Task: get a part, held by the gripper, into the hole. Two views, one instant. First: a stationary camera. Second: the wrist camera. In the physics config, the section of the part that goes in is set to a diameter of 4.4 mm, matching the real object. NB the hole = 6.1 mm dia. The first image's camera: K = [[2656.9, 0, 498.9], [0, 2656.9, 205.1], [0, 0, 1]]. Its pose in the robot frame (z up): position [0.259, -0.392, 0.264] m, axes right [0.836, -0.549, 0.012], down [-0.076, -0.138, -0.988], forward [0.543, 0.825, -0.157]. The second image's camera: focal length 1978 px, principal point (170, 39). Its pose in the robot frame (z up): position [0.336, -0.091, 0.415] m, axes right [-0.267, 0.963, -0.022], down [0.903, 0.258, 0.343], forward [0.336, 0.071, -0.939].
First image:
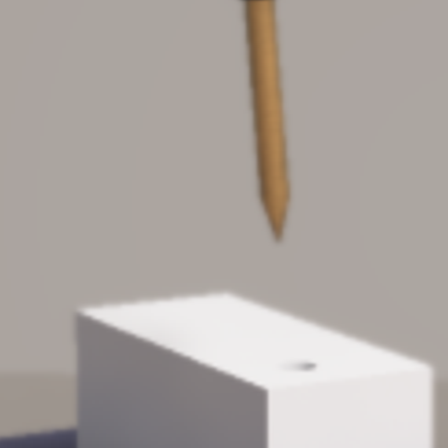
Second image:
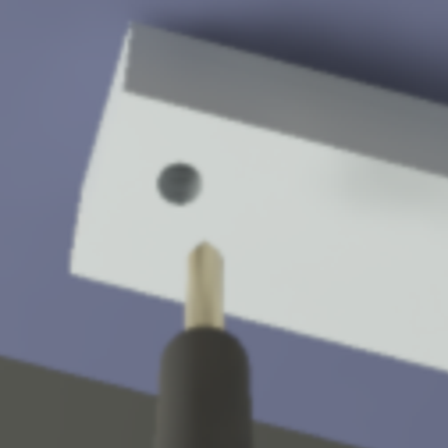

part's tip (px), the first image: (278, 241)
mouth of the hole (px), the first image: (296, 366)
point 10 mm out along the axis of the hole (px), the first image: (296, 297)
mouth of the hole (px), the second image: (179, 184)
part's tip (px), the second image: (204, 242)
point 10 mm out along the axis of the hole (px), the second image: (178, 217)
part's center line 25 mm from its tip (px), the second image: (204, 322)
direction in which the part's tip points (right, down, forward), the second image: [0.02, -0.24, 0.97]
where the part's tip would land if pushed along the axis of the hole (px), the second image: (205, 182)
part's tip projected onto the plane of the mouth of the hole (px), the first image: (278, 363)

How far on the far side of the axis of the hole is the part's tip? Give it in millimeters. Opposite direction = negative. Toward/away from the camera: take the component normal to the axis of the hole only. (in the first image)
+2.2

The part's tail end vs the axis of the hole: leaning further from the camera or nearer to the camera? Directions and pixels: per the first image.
nearer

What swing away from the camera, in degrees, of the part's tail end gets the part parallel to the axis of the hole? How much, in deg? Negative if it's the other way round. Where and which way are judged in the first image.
+4.0

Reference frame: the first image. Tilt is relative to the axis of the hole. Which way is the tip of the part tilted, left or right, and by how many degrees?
Right, 4.4 degrees

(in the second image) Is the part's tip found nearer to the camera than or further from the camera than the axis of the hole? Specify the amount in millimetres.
nearer, 0.4 mm
